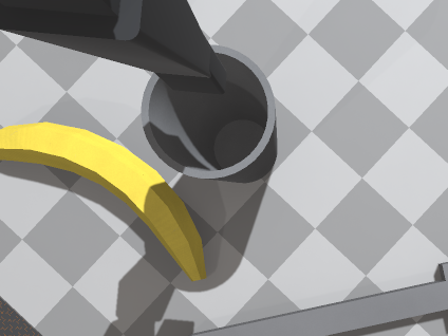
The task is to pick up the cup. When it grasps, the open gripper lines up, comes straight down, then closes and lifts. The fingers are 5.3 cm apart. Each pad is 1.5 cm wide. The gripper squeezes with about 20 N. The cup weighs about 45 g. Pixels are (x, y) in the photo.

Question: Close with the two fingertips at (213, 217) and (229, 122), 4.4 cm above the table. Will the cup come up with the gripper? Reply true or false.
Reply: true
